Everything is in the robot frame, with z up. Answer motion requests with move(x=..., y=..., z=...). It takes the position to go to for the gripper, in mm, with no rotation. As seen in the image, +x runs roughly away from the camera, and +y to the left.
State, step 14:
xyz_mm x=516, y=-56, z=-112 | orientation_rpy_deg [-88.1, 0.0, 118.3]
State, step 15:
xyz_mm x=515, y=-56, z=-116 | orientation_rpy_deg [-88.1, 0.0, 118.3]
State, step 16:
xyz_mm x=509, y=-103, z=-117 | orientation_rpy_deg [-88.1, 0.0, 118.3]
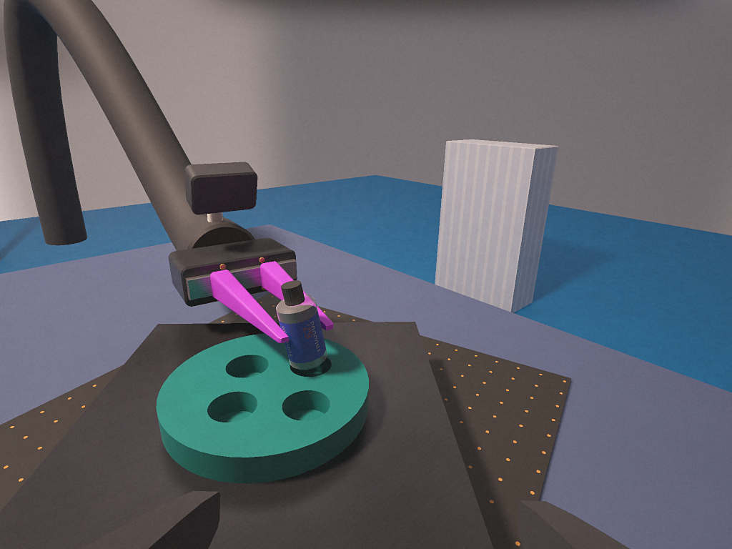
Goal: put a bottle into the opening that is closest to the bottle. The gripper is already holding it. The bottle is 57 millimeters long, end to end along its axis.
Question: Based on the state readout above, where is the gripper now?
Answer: x=509, y=-103, z=-117
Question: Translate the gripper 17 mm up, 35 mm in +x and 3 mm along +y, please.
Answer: move(x=544, y=-100, z=-100)
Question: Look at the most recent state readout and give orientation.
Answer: [-88.1, 0.0, 118.3]
